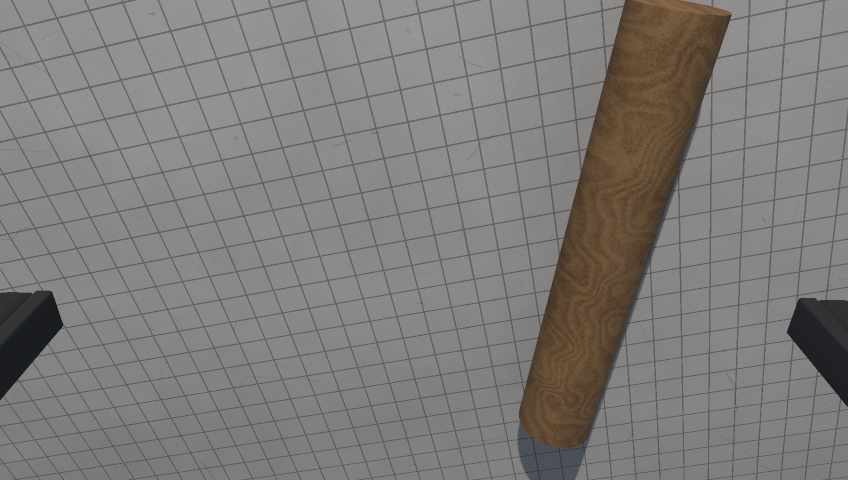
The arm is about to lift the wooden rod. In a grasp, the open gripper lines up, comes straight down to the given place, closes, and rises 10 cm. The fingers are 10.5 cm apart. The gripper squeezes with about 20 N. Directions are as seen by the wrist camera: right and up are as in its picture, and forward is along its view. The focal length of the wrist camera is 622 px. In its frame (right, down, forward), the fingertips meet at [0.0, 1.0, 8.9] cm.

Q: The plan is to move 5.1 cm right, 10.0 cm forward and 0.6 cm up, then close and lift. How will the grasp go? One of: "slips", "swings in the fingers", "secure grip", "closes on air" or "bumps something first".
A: secure grip

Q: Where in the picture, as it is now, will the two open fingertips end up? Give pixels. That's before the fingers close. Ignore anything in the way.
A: [418, 253] and [763, 256]

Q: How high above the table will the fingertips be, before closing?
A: 1.3 cm
